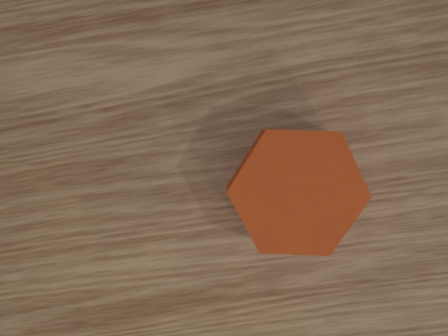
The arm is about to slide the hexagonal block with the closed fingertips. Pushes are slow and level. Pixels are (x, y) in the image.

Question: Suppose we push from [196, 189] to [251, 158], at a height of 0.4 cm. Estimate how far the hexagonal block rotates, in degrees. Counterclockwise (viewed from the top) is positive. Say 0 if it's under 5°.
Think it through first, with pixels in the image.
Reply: In the image, it goes mostly right.
The center of mass is at [294, 190].
The push's line passes above the center of mass.
Pushing right, above the center of mass, turns it clockwise.
Answer: -23
